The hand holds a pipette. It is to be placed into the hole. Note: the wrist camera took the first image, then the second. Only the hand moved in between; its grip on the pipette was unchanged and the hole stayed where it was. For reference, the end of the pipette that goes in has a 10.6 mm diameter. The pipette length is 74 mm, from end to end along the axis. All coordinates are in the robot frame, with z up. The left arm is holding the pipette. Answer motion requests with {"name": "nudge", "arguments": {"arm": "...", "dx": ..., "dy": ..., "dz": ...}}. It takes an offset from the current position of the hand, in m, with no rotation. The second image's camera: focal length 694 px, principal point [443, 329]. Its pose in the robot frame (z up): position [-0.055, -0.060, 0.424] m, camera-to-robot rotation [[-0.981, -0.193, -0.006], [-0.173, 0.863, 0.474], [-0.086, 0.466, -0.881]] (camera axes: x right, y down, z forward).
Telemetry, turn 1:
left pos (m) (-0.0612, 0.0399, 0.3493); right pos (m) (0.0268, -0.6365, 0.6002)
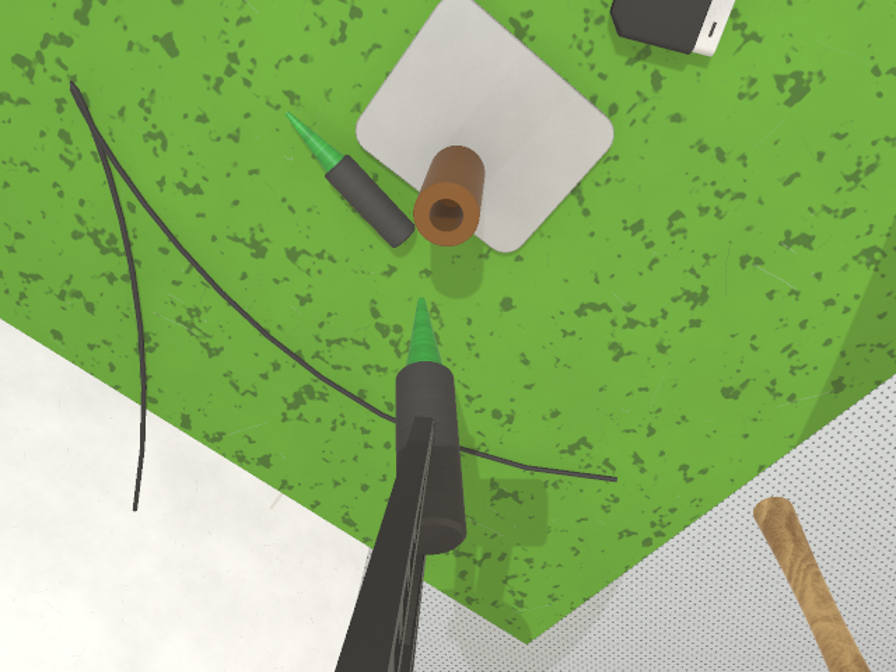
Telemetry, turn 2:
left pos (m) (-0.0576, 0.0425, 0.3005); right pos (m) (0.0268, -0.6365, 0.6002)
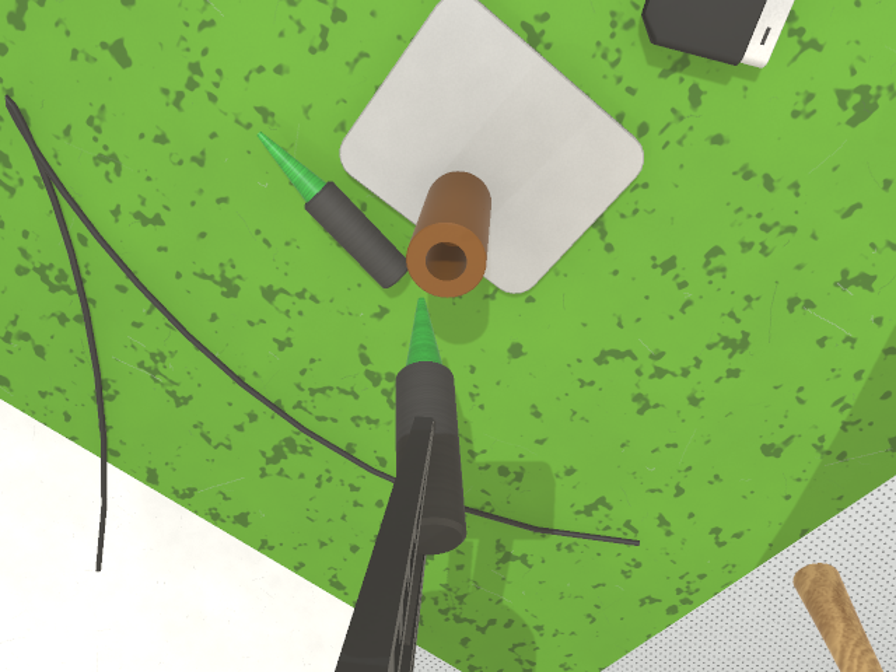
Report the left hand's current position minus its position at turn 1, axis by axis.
(0.0036, 0.0026, -0.0488)
